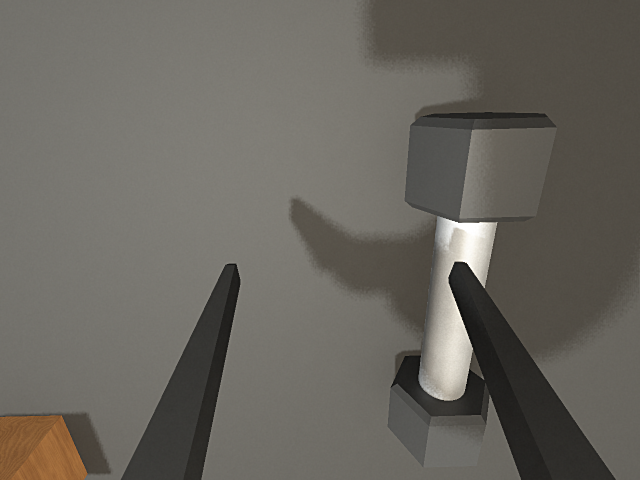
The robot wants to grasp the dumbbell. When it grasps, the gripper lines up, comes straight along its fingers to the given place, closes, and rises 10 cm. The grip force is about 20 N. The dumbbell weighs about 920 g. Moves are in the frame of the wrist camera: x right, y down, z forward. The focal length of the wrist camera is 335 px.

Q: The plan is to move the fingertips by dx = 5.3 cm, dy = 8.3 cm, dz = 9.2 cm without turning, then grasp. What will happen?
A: It swings in the fingers, since they grip too far from its center of mass.

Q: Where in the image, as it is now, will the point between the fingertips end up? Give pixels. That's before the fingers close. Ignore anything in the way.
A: (418, 390)

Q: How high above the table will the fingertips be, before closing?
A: 0.5 cm
